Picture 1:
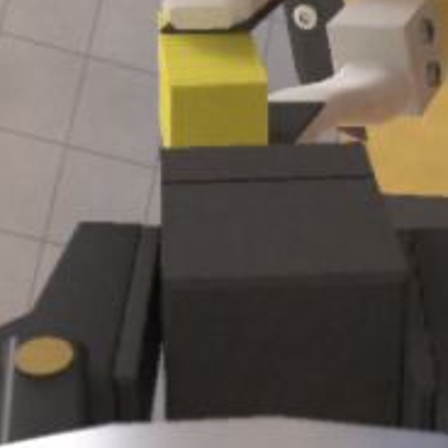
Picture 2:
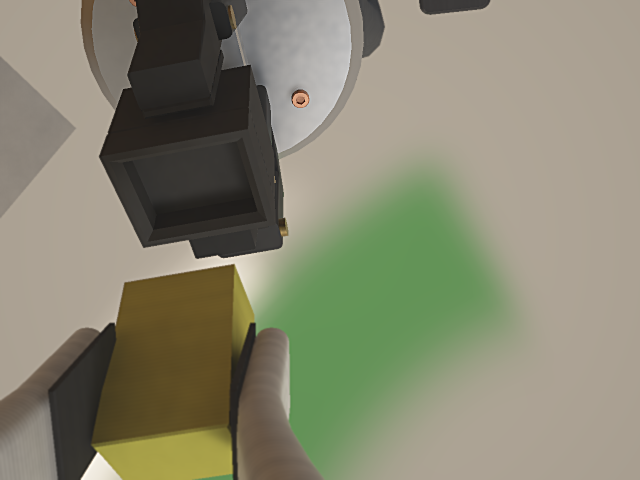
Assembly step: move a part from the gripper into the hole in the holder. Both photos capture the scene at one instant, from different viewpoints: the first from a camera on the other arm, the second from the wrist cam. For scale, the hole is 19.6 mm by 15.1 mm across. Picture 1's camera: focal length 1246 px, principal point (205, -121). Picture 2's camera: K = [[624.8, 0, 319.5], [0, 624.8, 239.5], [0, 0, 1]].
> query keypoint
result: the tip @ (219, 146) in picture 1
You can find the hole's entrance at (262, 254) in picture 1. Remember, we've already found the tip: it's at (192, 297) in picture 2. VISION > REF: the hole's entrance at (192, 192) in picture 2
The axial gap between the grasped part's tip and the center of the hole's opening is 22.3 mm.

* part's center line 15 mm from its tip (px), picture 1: (207, 94)
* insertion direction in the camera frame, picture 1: [0.04, 0.26, -0.97]
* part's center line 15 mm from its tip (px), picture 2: (183, 384)
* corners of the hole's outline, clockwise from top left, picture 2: (120, 167), (236, 146), (257, 216), (152, 234)
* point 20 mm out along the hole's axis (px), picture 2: (180, 273)
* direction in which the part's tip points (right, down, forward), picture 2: [-0.07, -0.70, 0.72]
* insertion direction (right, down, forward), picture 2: [-0.07, -0.66, 0.75]
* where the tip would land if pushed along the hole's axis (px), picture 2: (203, 205)
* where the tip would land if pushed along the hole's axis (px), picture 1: (231, 246)
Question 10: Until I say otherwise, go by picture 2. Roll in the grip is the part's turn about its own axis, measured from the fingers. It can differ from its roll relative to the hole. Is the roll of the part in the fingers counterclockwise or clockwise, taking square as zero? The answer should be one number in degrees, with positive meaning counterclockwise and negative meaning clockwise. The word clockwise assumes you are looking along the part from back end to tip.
10
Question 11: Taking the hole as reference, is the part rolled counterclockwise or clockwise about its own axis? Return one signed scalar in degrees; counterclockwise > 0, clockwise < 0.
0
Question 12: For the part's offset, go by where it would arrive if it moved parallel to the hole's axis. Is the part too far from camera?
Yes
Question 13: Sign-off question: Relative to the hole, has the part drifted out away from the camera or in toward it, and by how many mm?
Out away from the camera, 3 mm
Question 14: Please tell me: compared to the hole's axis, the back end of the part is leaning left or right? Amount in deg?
1° right
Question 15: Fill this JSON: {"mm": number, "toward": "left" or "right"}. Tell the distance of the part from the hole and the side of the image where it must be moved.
{"mm": 2, "toward": "left"}
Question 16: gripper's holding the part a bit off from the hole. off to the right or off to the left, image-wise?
to the right
